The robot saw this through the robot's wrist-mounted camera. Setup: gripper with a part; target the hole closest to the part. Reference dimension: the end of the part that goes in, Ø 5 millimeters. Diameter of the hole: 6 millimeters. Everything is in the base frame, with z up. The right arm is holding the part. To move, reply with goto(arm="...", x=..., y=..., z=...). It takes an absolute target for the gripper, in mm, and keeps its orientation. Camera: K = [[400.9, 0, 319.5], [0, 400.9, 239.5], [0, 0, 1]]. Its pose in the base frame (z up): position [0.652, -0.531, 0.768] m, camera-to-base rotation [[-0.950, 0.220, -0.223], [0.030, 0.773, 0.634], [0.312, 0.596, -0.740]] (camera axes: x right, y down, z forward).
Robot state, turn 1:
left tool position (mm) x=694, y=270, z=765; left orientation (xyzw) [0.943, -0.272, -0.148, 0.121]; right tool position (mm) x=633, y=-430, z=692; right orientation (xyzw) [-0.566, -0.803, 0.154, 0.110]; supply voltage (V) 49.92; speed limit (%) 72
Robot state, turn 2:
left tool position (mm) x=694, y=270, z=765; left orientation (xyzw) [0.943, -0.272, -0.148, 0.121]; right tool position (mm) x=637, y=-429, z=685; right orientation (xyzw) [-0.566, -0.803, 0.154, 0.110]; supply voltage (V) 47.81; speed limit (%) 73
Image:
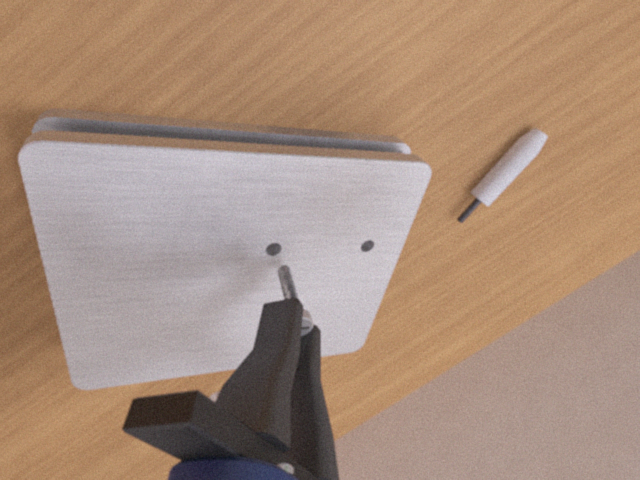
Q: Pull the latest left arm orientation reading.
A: [0.943, -0.272, -0.148, 0.121]
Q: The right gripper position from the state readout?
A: x=637, y=-429, z=685
